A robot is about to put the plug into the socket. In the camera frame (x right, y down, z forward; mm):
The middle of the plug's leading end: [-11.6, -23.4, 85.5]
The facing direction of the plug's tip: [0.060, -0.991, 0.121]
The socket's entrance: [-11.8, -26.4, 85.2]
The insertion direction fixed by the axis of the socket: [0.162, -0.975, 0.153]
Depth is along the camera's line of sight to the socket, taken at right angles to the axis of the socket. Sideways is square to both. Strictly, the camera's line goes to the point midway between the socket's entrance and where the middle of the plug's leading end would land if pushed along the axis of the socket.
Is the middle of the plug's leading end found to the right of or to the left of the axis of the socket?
Right
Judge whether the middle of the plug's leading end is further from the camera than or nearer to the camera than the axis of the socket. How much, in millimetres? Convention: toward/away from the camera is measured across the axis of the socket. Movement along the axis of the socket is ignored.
0.6 mm further
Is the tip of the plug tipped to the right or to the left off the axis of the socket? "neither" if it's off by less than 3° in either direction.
Left
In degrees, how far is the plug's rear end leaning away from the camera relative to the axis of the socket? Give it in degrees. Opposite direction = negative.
1
